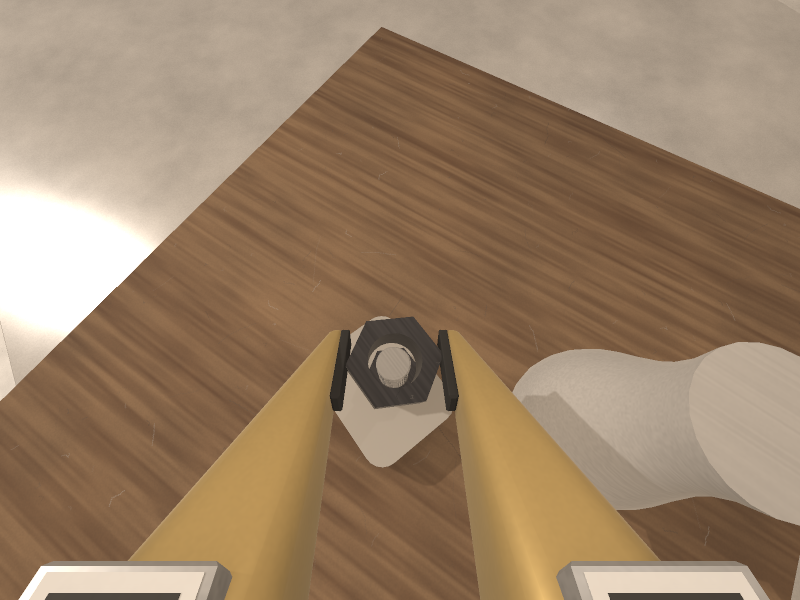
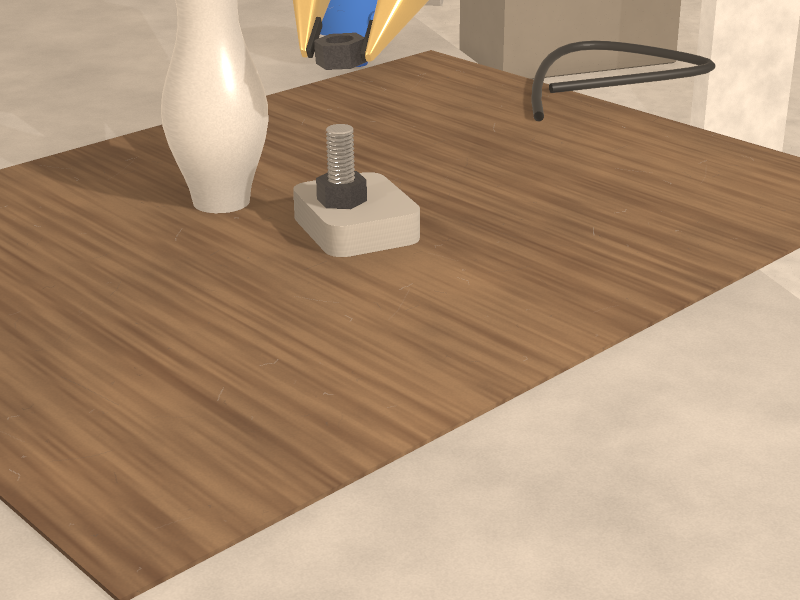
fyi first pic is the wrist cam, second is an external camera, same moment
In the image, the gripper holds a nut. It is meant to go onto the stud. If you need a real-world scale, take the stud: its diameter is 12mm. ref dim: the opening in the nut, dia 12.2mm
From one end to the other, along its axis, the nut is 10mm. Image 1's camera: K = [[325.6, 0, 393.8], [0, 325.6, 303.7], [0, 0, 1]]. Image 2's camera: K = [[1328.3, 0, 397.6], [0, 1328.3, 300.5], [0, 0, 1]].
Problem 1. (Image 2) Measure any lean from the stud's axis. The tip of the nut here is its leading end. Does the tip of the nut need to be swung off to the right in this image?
No.
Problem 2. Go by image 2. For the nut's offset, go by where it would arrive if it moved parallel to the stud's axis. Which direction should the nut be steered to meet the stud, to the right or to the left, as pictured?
It should be steered to the left.
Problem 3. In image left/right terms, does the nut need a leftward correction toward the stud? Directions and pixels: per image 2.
Yes
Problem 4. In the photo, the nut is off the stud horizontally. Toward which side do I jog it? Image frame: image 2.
The left side
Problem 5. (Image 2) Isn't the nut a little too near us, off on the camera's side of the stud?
No
